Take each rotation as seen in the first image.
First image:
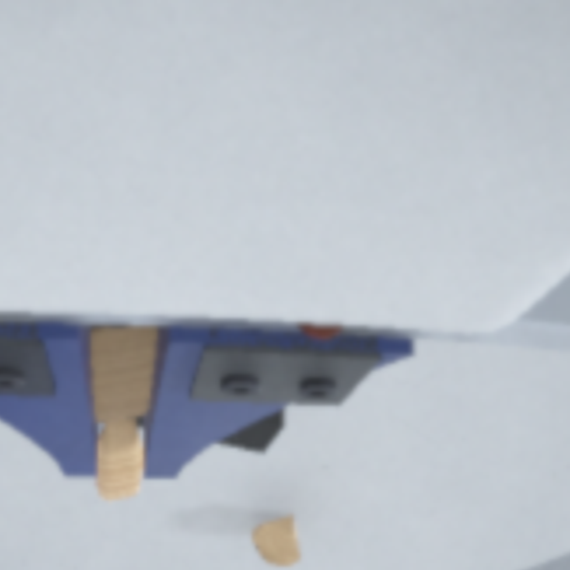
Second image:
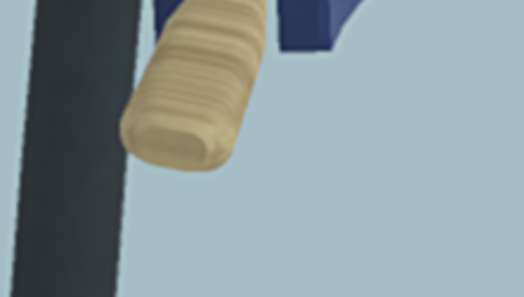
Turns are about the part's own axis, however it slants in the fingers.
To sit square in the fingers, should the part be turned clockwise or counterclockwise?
clockwise
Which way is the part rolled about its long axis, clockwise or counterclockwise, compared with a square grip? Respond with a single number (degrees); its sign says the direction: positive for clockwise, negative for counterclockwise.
-13
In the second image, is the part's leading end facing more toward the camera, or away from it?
toward
